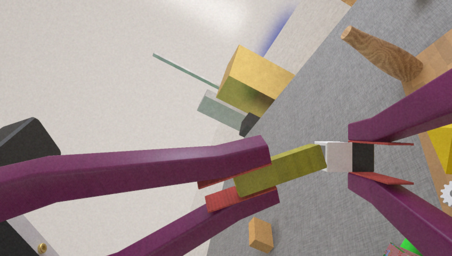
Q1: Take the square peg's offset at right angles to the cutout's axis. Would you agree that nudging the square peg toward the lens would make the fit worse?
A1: Yes
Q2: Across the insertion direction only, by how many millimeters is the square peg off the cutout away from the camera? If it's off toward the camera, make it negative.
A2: -18.2 mm
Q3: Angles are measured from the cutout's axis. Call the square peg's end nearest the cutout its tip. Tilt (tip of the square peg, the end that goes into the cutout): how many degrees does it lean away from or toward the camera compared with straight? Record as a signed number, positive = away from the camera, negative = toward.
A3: -4.4°
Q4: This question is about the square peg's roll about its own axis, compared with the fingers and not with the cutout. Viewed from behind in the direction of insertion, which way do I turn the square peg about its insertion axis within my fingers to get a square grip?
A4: Clockwise
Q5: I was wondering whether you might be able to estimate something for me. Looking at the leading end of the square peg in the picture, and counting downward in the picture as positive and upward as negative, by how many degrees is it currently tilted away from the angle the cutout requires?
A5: -18.6°
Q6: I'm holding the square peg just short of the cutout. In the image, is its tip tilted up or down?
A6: Up
